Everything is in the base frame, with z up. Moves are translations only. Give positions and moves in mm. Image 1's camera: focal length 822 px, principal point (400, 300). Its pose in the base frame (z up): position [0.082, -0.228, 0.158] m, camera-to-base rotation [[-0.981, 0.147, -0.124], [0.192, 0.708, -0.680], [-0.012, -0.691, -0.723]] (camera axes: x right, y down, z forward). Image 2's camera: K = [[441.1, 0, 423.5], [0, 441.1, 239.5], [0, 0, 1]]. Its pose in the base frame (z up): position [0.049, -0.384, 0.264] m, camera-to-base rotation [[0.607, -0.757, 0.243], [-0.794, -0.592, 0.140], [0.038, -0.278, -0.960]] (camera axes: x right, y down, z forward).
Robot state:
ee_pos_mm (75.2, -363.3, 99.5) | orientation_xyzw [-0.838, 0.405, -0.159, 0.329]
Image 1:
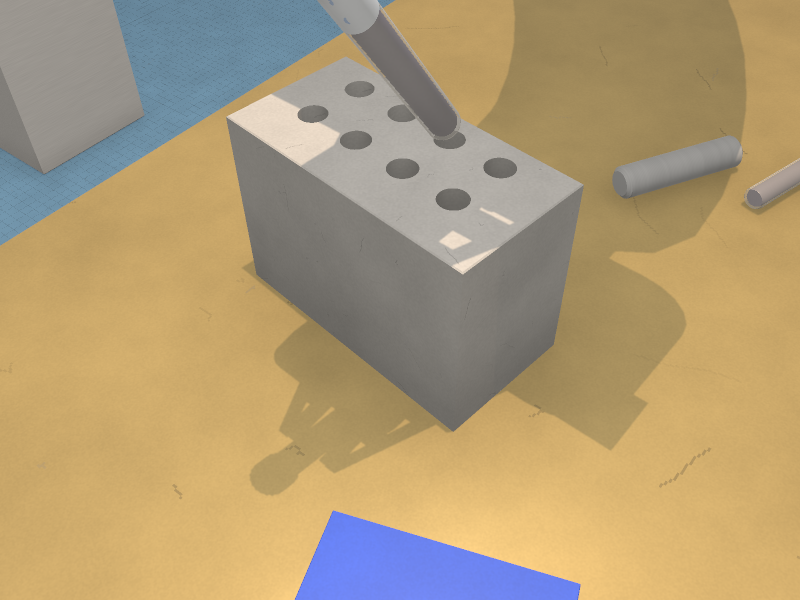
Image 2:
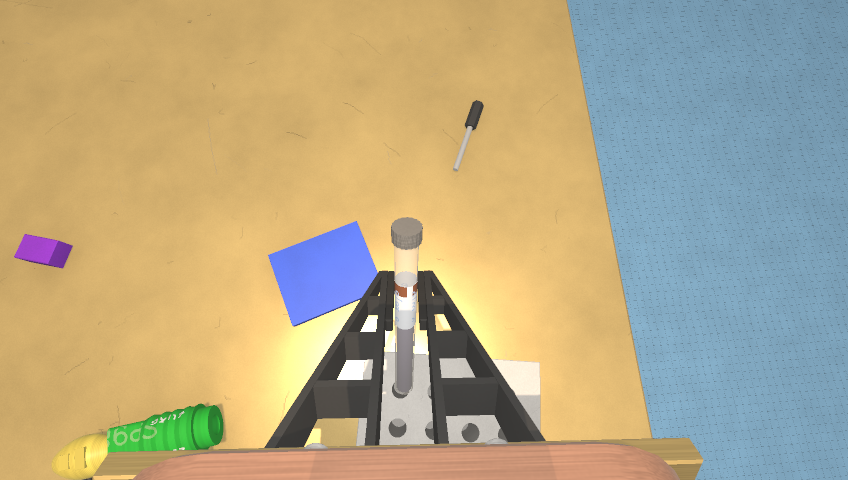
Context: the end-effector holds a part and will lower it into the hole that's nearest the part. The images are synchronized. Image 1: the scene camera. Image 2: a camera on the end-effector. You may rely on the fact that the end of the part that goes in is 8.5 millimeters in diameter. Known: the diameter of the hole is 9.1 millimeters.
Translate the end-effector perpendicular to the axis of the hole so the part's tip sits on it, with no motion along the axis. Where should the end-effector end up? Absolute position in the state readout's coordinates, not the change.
(72.6, -362.9, 99.5)

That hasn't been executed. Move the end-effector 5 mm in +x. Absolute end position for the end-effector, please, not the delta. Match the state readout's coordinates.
(80.2, -363.3, 99.5)
